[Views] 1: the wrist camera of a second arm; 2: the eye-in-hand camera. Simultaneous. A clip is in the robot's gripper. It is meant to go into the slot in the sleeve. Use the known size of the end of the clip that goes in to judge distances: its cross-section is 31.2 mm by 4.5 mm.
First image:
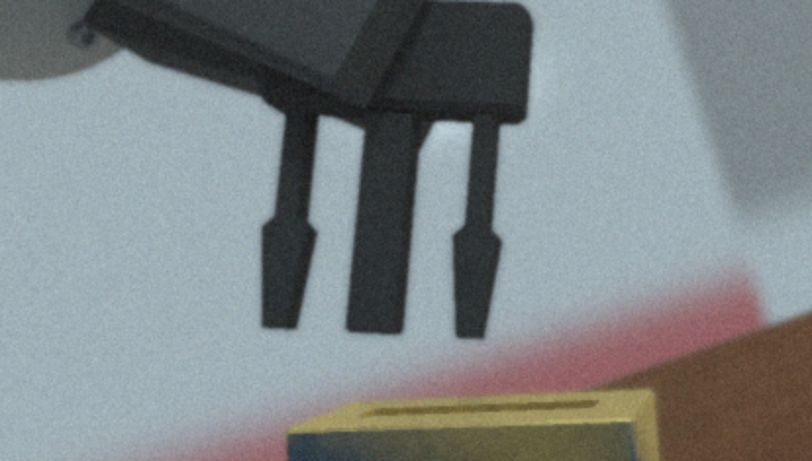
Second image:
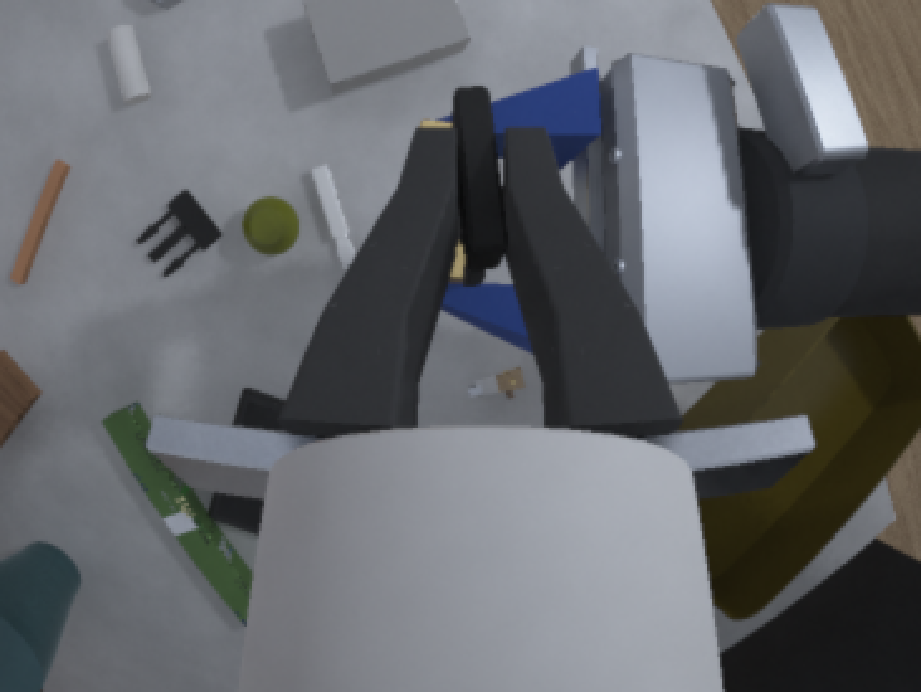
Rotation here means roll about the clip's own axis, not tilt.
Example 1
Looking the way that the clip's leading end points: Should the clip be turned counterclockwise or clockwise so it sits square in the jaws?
clockwise
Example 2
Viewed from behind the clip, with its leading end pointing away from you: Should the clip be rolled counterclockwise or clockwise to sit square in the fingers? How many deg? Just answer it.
clockwise, 6°
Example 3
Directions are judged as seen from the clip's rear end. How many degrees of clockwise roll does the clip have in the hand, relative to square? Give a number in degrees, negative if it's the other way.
-6
